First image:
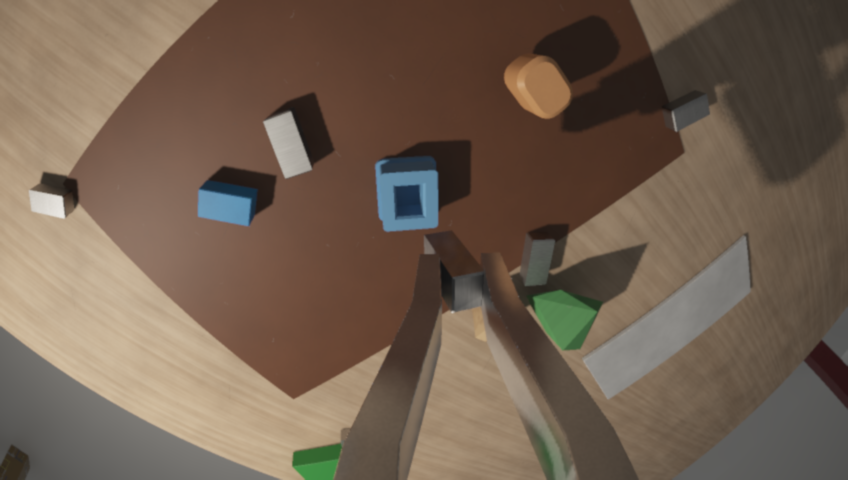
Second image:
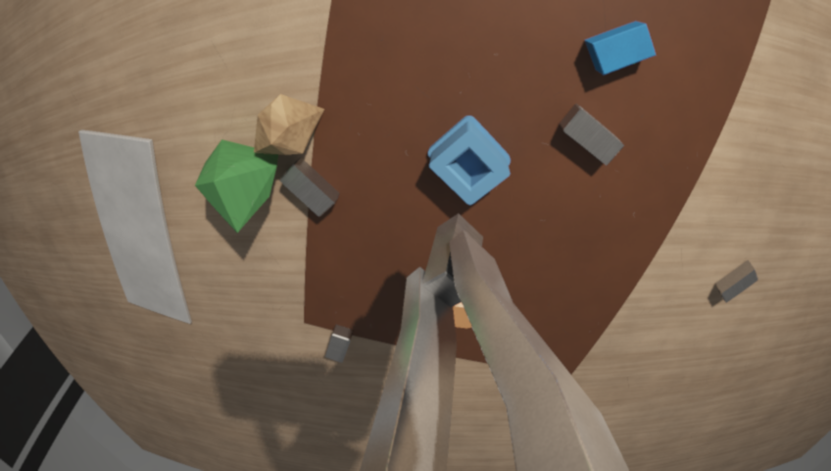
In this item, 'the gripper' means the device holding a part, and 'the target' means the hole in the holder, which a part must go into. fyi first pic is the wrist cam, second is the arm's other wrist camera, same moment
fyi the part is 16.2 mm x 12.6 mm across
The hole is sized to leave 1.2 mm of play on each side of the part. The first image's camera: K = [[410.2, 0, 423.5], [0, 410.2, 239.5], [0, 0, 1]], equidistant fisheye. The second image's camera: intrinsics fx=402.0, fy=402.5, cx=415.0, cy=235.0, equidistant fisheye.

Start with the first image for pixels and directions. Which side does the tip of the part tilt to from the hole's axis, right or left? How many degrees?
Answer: 9 deg left
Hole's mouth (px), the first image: (409, 201)
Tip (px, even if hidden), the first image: (437, 248)
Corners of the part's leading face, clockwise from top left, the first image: (425, 235), (449, 231), (449, 260), (425, 264)
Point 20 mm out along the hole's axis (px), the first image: (414, 216)
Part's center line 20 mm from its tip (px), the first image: (453, 271)
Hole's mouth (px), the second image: (469, 169)
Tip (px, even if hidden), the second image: (460, 230)
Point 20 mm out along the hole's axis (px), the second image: (470, 186)
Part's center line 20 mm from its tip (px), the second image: (454, 262)
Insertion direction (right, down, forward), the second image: [0.10, -0.56, 0.82]
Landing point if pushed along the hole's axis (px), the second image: (461, 176)
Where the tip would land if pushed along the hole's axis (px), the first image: (421, 200)
